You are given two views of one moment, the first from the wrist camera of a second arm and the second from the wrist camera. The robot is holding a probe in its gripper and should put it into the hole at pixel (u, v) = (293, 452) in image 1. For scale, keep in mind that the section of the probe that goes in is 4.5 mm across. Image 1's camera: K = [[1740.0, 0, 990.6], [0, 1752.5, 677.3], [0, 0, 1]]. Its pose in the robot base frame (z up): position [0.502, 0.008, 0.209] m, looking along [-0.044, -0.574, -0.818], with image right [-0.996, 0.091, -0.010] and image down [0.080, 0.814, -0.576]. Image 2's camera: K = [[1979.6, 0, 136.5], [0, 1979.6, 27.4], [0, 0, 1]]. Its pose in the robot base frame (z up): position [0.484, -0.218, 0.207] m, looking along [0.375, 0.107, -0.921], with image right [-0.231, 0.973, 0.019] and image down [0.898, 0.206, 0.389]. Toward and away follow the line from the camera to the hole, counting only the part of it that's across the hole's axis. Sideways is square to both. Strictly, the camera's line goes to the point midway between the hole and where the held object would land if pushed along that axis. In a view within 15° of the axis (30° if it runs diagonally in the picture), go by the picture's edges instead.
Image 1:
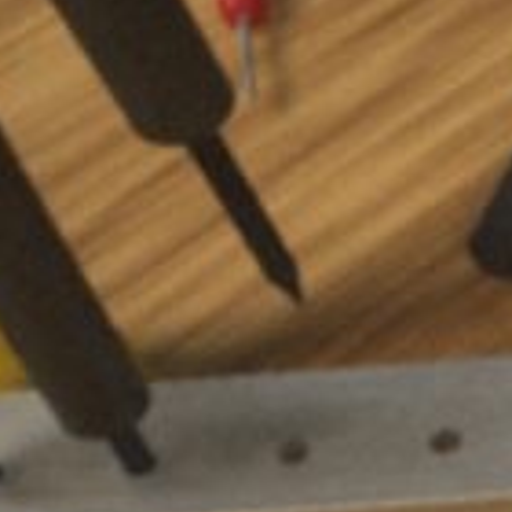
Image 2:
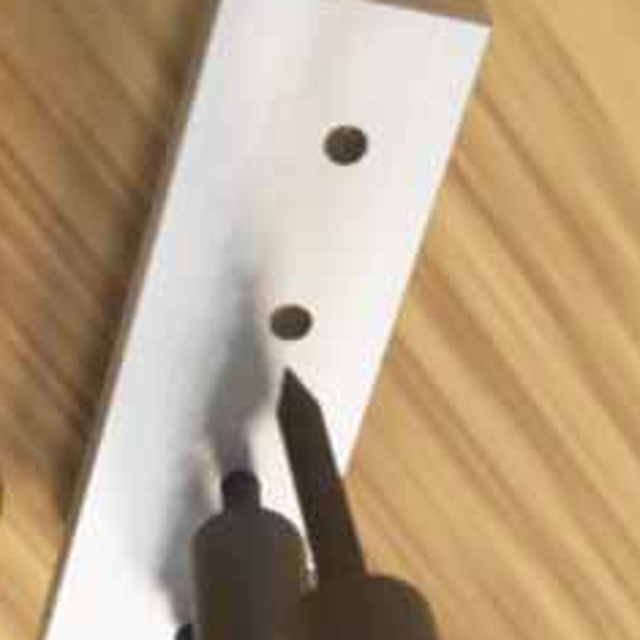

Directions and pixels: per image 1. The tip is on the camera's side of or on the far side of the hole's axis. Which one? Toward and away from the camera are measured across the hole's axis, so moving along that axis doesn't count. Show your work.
Image 1: tip at [302, 305], hole at [293, 452]
Image 2: tip at [287, 368], hole at [291, 323]
Let g be the gap along the axis, d the offset away from image 1's camera, and s the offset to the right in image 1
s ≈ 9.5 mm
In image 1 it looks 17.4 mm out along the axis: 0.73 g + 0.68 d - 0.02 s = 17.4
In image 2 it looks -1.1 mm across the axis (right is positive): -1.0 d - 0.02 s = -1.1
Solving: g = 23.2 mm, d = 0.9 mm
Answer: Far side
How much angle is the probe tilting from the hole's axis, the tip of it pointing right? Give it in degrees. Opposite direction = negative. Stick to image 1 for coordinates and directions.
6
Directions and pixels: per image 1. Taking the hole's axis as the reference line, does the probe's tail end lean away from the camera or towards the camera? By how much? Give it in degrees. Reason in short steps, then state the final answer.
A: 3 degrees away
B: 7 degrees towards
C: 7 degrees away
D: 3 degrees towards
Tip at [302, 305]
30 mm back along its center line: [200, 136]
If it were straight, that would be at [219, 119]
The difference has a component of 8.9 px towards the camera
At about 5.07 px/mm, that's 8.9 / 5.07 = 1.8 mm
Its tail end leans asin(1.8 / 30) = 3° that way, so its tip points away from the camera
Answer: D
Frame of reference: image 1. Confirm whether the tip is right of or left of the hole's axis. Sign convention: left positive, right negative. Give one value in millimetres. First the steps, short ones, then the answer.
Tip at [302, 305], hole at [293, 452]
Gap along the axis ≈ 23.2 mm
Pushed straight in, it lands at [354, 424]
Its miss has a component of 67.8 px right
Scale that way ≈ 7.16 px/mm
Offset = 67.8 / 7.16 = 9.5 mm
Answer: -9.5
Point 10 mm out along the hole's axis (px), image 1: [269, 404]
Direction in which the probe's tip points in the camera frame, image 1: [0.06, 0.49, 0.87]
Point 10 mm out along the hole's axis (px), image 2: [299, 373]
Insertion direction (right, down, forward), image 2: [-0.02, -0.39, 0.92]
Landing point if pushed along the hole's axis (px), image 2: [268, 249]
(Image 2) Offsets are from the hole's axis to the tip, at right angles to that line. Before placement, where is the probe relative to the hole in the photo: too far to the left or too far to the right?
It's too far to the left.
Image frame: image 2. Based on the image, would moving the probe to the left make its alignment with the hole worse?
Yes
